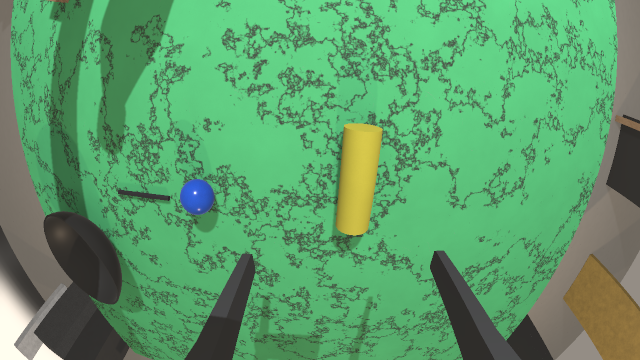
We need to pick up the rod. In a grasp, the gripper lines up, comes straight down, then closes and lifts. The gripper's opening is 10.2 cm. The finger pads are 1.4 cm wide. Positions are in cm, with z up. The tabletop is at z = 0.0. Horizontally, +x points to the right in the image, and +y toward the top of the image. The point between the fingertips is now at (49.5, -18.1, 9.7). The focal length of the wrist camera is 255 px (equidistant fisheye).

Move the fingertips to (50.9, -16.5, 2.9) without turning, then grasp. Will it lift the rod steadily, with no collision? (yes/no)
no
